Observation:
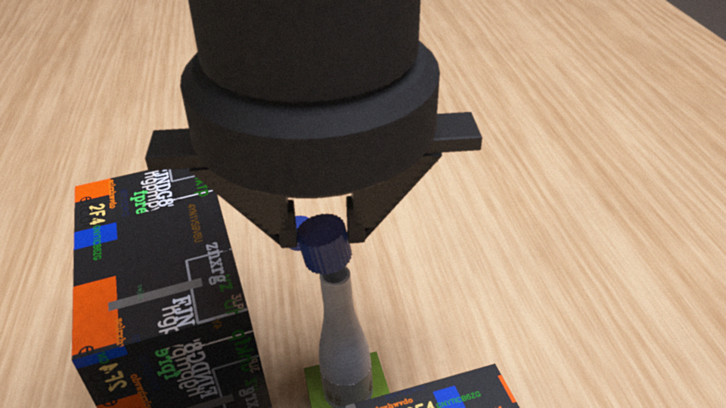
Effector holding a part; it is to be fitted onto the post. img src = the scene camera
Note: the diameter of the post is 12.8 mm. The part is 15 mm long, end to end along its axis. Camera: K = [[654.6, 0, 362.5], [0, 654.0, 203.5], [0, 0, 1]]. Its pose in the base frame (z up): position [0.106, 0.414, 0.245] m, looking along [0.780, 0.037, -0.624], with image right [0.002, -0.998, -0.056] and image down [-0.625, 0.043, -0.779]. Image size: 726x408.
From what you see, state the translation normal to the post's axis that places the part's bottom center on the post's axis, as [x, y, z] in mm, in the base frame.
[3.2, -1.4, 0.0]
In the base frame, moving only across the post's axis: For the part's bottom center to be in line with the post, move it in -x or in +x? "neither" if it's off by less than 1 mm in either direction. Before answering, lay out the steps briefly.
Move right ≈ 1.8 mm, along [0.12, -0.99, 0.00]
Move away from the camera ≈ 3.0 mm, along [0.99, 0.12, 0.00]
x: 1.8 × 0.12 + 3.0 × 0.99 = 3.2 mm
Answer: +x
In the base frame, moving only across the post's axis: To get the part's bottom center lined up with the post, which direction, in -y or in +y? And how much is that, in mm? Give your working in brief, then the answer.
Move right ≈ 1.8 mm, along [0.12, -0.99, 0.00]
Move away from the camera ≈ 3.0 mm, along [0.99, 0.12, 0.00]
y: 1.8 × -0.99 + 3.0 × 0.12 = -1.4 mm
Answer: 1.4 mm -y
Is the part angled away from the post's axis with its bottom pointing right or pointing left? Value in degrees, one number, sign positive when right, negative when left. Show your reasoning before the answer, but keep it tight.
Bottom at (328, 257)
10 mm back along its center line: (322, 238)
If it were straight, that would be at (326, 238)
The difference has a component of 3.1 px left
At about 2.61 px/mm, that's 3.1 / 2.61 = 1.2 mm
Its tail end leans asin(1.2 / 10) = 7° that way, so its bottom points right
Answer: +7
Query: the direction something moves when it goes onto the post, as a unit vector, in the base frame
[0.00, 0.00, -1.00]
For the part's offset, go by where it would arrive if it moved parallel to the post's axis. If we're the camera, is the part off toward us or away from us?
toward us
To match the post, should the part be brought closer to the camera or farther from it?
Farther
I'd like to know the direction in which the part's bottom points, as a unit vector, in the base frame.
[0.00, -0.12, -0.99]
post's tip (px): (334, 274)
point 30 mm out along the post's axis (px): (328, 217)
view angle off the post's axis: 46°
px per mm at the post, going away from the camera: 1.7
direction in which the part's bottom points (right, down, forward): [0.17, 0.77, 0.62]
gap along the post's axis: 12.5 mm
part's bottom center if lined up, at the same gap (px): (332, 251)
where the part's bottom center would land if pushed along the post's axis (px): (331, 279)
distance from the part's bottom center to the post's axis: 3.5 mm
